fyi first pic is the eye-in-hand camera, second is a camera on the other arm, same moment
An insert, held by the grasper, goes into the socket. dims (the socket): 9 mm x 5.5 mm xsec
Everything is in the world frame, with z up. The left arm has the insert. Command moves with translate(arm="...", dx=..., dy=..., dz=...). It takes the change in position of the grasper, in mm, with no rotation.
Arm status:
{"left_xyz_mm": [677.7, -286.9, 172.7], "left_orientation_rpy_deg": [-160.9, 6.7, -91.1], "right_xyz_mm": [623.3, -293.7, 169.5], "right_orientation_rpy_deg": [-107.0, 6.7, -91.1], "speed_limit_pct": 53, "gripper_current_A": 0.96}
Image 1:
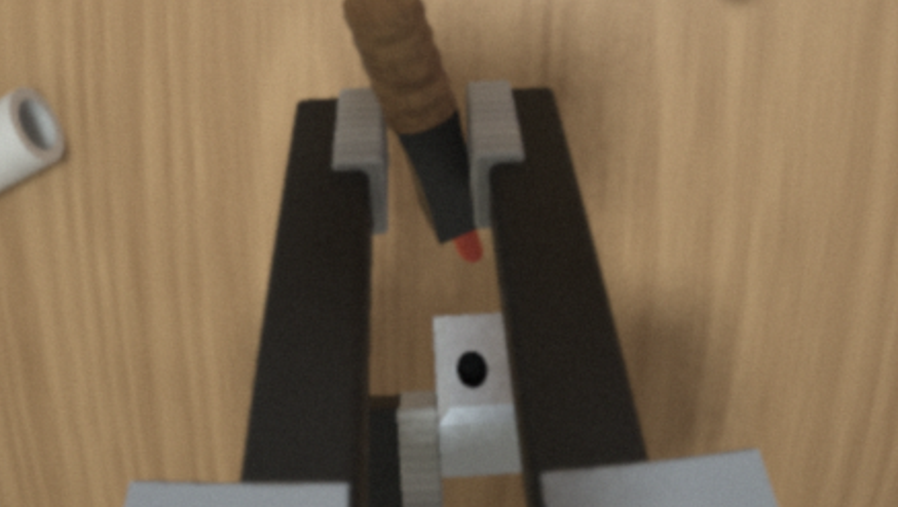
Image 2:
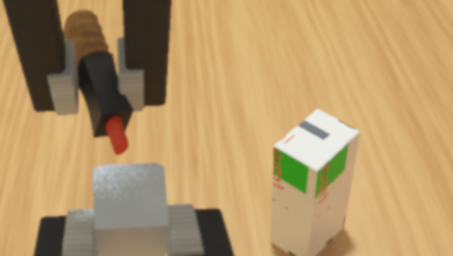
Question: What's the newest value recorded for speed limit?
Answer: 53%
